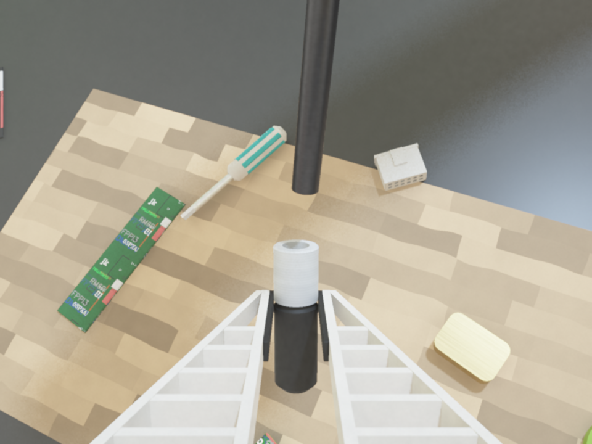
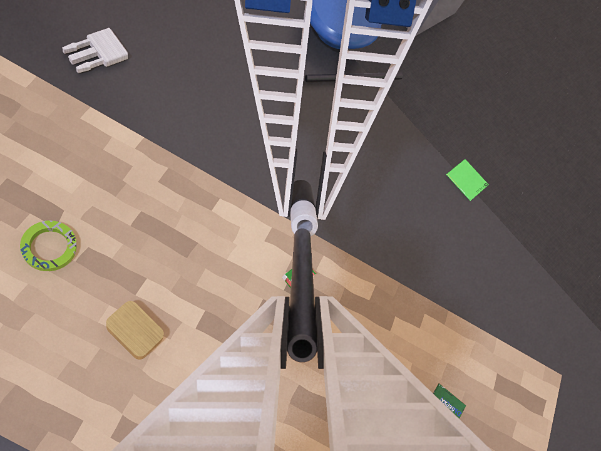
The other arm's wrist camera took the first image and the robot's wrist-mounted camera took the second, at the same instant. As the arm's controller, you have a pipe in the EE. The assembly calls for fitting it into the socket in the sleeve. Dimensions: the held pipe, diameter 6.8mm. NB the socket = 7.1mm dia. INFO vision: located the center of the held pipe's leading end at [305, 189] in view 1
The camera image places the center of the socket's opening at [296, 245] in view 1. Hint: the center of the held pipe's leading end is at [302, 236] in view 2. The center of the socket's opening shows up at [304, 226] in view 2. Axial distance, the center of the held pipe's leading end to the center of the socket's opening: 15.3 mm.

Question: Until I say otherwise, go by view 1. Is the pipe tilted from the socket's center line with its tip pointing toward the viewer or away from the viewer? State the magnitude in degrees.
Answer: 15° away

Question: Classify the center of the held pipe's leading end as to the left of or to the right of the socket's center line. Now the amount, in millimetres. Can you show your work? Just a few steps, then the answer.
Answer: Tip at [305, 189], socket at [296, 245]
Gap along the axis ≈ 15.3 mm
Pushed straight in, it lands at [304, 249]
Its miss has a component of 8.9 px to the right
Scale that way ≈ 3.92 px/mm
Offset = 8.9 / 3.92 = 2.3 mm
=> 2.3 mm right

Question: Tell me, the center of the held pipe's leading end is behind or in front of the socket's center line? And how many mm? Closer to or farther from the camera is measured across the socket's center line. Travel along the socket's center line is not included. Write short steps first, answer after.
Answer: View 1: tip at [305, 189], socket at [296, 245]
View 2: tip at [302, 236], socket at [304, 226]
Let g be the gap along the axis, d the offset away from view 1's camera, and s the offset to the right in view 1
s ≈ 2.3 mm
In view 1 it looks 13.7 mm out along the axis: 0.96 g + 0.28 d = 13.7
In view 2 it looks 3.8 mm out along the axis: 0.47 g + 0.86 d - 0.2 s = 3.8
Solving: g = 15.3 mm, d = -3.4 mm
=> 3.4 mm in front

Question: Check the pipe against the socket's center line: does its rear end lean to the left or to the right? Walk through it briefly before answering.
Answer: Tip at [305, 189]
30 mm back along its center line: [317, 65]
If it were straight, that would be at [305, 61]
The difference has a component of 10.8 px to the right
At about 4.44 px/mm, that's 10.8 / 4.44 = 2.4 mm
Its rear end leans asin(2.4 / 30) = 5° that way, so its tip points to the left
=> right
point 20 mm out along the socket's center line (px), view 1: [296, 168]
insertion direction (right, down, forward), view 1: [0.00, 0.97, 0.24]
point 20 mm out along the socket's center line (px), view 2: [307, 249]
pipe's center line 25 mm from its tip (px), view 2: [302, 252]
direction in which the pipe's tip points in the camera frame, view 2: [0.00, -0.22, 0.98]
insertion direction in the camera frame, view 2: [-0.05, -0.47, 0.88]
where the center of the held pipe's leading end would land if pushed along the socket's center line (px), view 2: [300, 219]

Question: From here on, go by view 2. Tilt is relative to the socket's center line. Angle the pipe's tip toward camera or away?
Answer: toward
